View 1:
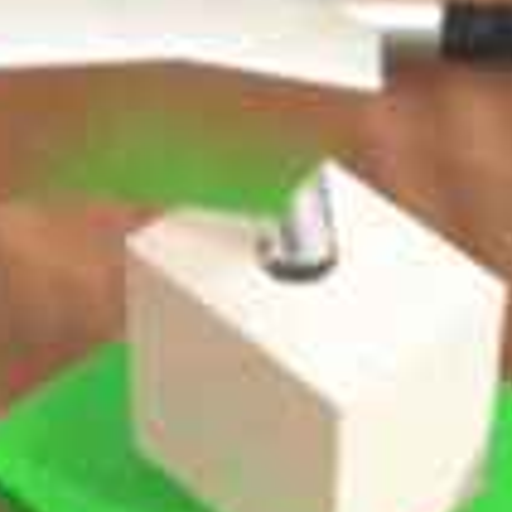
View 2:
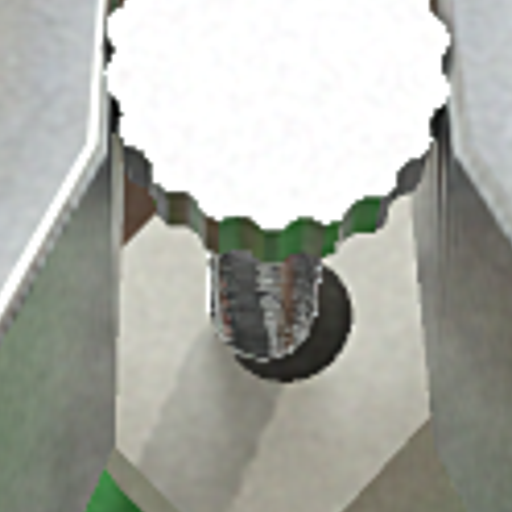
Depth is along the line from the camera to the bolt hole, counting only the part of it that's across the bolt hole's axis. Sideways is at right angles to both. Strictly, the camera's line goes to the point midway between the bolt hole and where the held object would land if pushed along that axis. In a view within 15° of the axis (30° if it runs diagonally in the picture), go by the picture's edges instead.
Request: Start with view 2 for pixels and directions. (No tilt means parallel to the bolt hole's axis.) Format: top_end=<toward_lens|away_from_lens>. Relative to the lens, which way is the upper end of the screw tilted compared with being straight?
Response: top_end=toward_lens

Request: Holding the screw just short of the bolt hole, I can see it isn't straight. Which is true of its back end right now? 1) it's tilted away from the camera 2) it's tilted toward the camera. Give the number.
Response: 2

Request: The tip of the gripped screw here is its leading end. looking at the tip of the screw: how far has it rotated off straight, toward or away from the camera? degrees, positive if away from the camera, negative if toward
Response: +10°

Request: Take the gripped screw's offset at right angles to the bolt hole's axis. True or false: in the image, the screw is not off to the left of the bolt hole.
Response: False

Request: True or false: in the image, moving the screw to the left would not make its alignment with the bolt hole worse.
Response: False

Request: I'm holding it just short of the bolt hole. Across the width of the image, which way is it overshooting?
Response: To the left.

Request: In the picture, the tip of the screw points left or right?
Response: left

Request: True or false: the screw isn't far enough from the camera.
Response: False
